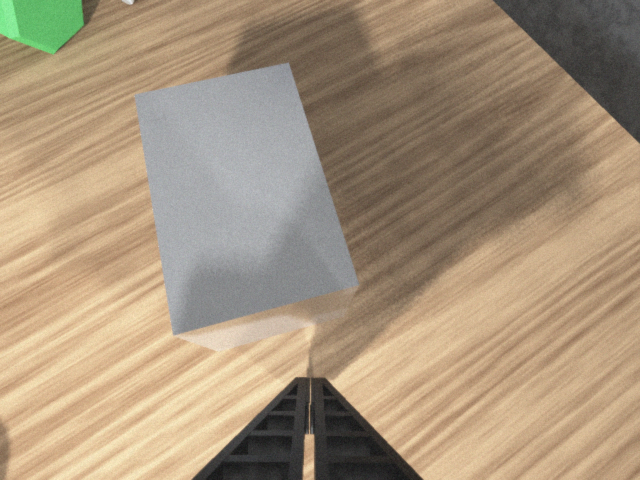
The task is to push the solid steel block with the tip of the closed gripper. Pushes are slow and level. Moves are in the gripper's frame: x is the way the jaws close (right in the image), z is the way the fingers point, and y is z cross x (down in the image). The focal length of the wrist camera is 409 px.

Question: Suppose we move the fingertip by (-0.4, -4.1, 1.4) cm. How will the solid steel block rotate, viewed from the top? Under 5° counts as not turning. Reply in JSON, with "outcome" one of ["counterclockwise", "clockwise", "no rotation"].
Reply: {"outcome": "counterclockwise"}
